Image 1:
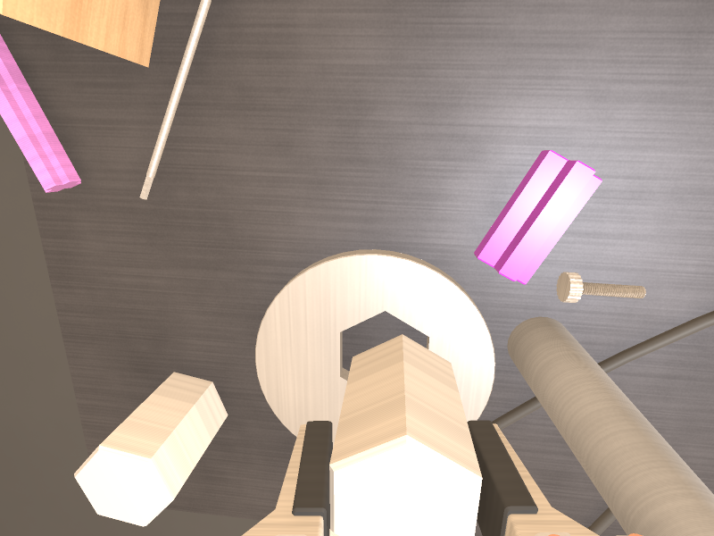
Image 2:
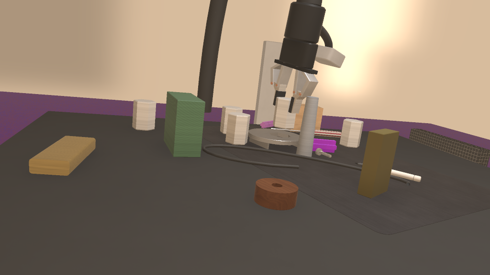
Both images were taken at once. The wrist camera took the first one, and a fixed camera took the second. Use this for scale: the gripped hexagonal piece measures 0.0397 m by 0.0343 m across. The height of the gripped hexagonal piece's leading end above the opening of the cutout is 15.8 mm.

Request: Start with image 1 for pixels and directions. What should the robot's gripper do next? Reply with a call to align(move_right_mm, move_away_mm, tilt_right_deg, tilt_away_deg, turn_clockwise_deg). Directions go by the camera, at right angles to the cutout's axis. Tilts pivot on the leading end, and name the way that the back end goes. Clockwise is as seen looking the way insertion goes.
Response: align(-6.4, -0.7, 0, 0, 0)
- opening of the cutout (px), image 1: (383, 357)
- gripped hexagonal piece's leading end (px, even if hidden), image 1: (399, 382)
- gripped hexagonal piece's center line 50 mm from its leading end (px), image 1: (402, 506)
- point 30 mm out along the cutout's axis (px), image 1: (381, 405)
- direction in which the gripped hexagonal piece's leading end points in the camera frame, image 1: [0.10, -0.28, 0.95]
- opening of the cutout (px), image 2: (279, 134)
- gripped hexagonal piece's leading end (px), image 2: (283, 127)
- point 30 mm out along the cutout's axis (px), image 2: (282, 118)
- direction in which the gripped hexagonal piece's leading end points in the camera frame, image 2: [-0.12, 0.97, 0.21]
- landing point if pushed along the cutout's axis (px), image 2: (281, 135)
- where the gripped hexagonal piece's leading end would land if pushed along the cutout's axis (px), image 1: (399, 359)
